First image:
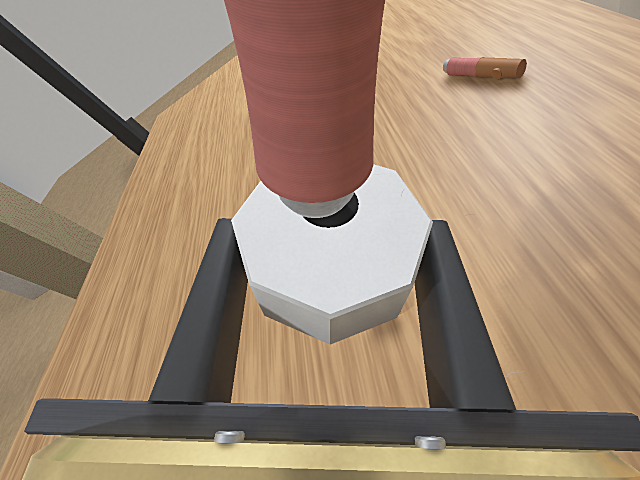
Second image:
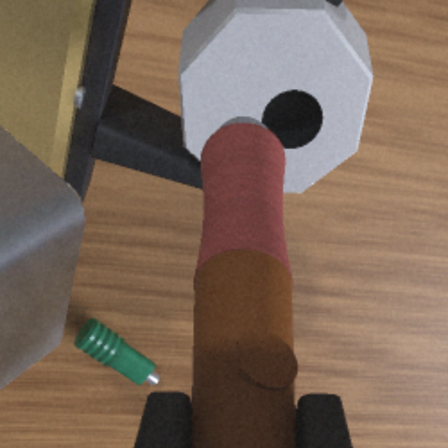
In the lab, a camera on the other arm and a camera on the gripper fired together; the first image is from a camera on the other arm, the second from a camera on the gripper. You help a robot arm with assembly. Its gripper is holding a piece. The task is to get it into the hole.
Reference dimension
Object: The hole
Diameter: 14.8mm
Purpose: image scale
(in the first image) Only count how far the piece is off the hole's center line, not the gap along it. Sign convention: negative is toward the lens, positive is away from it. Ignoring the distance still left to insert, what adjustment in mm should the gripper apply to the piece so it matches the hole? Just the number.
13.5

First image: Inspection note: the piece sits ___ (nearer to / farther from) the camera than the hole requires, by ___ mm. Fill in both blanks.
Nearer to, 13.5 mm

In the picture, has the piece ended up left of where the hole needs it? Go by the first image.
Yes
